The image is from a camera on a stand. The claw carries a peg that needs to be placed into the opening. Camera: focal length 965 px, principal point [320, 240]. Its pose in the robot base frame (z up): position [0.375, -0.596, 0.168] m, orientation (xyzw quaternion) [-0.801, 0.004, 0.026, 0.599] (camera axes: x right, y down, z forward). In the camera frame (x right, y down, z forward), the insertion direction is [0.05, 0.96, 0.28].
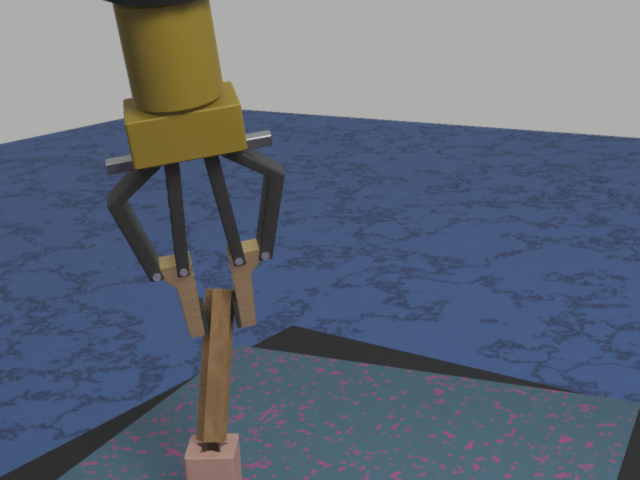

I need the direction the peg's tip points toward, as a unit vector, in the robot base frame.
[-0.10, -0.31, -0.95]
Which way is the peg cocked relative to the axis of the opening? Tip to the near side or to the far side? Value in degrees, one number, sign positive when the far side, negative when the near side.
-17
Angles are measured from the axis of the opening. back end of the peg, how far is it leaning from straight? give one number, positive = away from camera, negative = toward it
+17°
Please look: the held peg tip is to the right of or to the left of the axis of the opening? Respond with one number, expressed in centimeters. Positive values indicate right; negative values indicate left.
0.01
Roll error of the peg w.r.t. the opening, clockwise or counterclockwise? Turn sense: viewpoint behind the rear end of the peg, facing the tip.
Counterclockwise
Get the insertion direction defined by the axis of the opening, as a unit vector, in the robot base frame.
[0.00, 0.00, -1.00]
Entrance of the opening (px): [211, 445]
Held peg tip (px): [211, 441]
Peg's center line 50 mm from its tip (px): [217, 355]
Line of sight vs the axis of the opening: 62°
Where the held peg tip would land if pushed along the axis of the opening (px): [211, 445]
